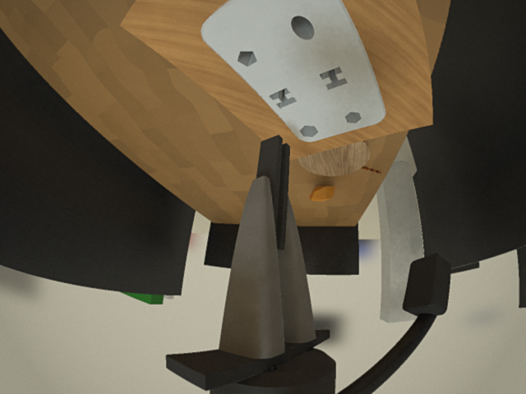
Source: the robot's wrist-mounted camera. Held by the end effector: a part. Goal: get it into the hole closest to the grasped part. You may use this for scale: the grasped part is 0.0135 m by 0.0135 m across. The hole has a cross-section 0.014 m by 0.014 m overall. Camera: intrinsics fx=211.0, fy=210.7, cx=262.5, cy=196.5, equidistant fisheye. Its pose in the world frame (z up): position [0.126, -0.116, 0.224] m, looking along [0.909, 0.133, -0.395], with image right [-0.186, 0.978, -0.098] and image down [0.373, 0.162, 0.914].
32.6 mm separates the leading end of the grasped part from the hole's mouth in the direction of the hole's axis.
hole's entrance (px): (283, 98)
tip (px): (275, 143)
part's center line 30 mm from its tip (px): (272, 185)
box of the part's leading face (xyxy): [261, 135, 290, 151]
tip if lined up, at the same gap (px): (280, 133)
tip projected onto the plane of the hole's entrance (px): (278, 109)

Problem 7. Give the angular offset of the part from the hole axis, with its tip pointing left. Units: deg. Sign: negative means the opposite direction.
0

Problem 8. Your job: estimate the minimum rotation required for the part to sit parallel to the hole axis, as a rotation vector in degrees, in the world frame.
[0, 0, 0]

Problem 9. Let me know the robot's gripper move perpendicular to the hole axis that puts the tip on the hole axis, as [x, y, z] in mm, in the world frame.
[-11.0, 0.5, 0.0]

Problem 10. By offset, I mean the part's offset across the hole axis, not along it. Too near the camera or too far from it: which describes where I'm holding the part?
Too far from it.

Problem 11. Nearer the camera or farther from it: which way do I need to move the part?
Nearer the camera.
